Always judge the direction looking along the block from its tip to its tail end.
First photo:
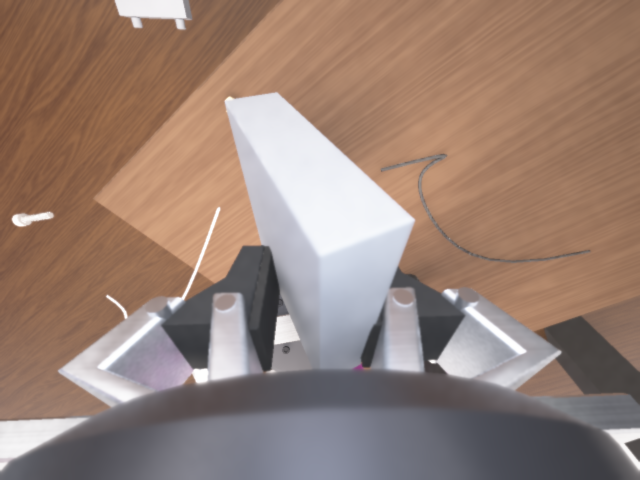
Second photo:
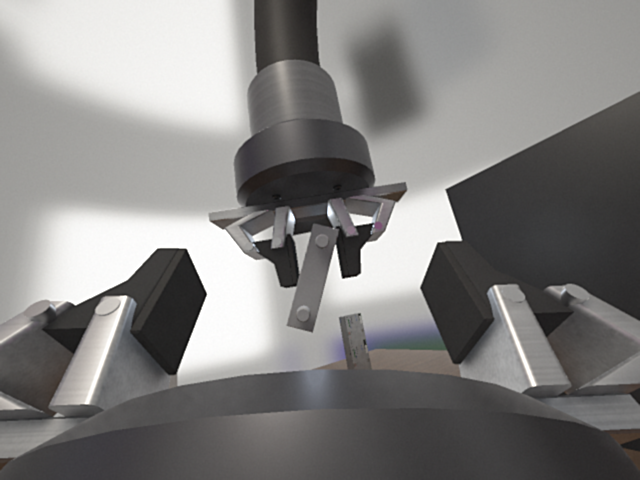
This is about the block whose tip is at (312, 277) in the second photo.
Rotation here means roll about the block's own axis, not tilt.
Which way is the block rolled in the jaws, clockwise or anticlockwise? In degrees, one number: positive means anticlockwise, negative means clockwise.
-24
